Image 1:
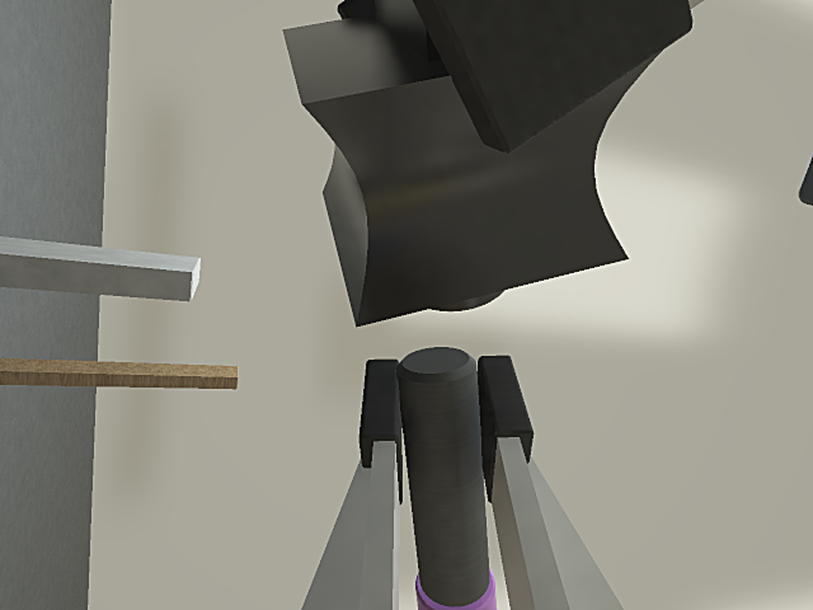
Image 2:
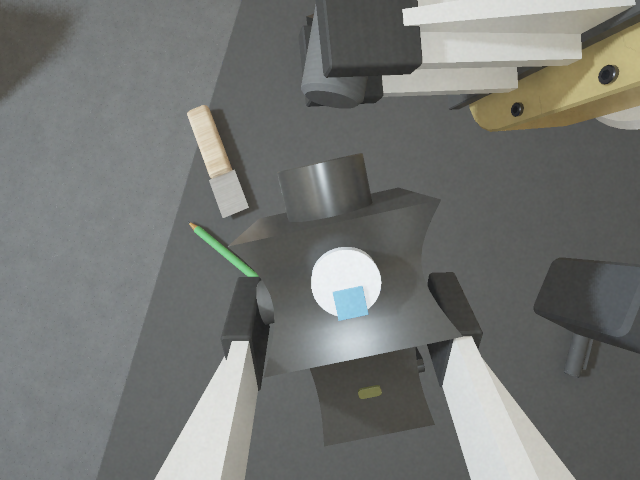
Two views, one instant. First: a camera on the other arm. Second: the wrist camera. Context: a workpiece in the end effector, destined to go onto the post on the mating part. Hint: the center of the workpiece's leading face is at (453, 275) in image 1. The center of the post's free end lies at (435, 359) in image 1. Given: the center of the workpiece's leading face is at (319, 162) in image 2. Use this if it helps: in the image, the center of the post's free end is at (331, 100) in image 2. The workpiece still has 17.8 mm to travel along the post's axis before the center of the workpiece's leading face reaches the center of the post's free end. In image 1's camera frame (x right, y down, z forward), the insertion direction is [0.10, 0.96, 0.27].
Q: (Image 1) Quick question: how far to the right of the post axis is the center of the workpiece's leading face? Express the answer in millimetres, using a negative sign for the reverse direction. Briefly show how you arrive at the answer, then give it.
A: Leading end at (453, 275), post at (435, 359)
Gap along the axis ≈ 17.8 mm
Pushed straight on, it lands at (459, 355)
Its miss has a component of 24.2 px right
Scale that way ≈ 4.61 px/mm
Offset = 24.2 / 4.61 = 5.2 mm
=> 5.2

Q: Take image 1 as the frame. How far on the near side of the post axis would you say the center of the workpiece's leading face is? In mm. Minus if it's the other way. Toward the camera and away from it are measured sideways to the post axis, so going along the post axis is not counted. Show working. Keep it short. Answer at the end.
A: Image 1: leading end at (453, 275), post at (435, 359)
Image 2: leading end at (319, 162), post at (331, 100)
Let g be the gap along the axis, d the offset away from image 1's camera, and s the offset to the right in image 1
s ≈ 5.2 mm
In image 1 it looks 16.9 mm out along the axis: 0.92 g + 0.38 d - 0.01 s = 16.9
In image 2 it looks 0.0 mm across the axis (right is positive): -0.97 d + 0.23 s = 0.0
Solving: g = 17.9 mm, d = 1.2 mm
=> -1.2

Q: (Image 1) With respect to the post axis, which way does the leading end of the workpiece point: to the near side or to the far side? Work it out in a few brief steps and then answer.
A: If it were straight, the workpiece would be seen about 77° from end-on
It's seen about 53° from end-on
Its tail end leans 77 - 53 = 24° to the near side, so its leading end points to the far side
=> Far side
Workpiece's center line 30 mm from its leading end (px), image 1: (444, 133)
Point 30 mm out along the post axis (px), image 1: (423, 220)
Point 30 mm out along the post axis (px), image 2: (311, 207)
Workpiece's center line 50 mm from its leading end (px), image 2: (356, 333)
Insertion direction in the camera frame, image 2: [0.18, -0.98, -0.09]
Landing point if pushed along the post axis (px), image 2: (332, 94)

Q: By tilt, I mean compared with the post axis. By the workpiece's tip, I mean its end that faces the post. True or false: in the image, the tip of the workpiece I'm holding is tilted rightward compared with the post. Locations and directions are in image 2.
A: False

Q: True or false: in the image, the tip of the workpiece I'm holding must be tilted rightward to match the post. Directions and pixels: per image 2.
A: True
